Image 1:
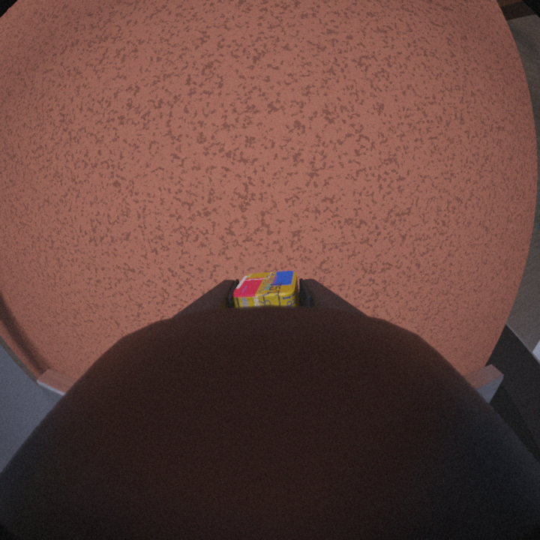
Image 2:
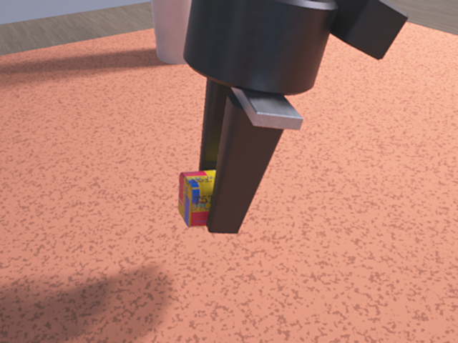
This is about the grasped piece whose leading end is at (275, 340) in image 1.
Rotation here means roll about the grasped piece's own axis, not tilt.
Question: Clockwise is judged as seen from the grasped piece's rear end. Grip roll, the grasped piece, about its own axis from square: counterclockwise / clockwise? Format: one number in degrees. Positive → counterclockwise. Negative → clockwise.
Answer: -10
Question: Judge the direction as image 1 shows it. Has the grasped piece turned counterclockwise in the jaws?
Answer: no
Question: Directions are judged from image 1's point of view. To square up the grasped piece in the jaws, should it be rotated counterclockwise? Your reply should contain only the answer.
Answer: yes
